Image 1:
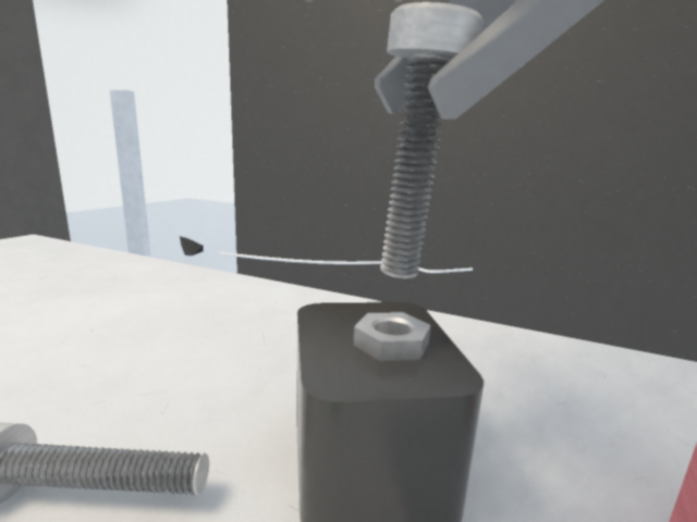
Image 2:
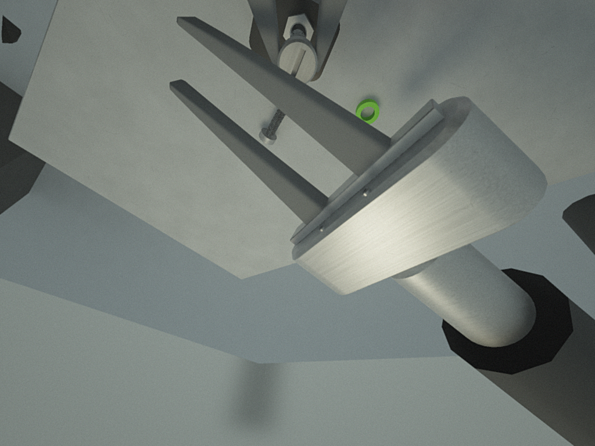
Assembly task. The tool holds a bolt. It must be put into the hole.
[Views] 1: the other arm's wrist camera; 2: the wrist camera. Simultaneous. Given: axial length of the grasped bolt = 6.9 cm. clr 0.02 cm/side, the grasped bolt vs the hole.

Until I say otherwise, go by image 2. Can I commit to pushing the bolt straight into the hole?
Not yet. Swing the bolt's tail end 5 deg left, pivoting on its tip. Shift the bolt 1 mm left. Then guide it straight in.
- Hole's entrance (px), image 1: (393, 325)
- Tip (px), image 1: (399, 271)
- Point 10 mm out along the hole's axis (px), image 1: (395, 297)
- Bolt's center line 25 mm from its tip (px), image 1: (411, 190)
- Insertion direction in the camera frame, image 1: [-0.05, 0.95, 0.29]
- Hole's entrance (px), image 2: (298, 33)
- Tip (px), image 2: (297, 38)
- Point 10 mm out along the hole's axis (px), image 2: (297, 36)
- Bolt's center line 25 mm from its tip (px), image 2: (297, 46)
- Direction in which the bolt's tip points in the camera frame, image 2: [0.00, -0.75, 0.66]
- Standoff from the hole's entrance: 19 mm
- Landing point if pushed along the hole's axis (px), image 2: (299, 33)
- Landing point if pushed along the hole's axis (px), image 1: (394, 327)
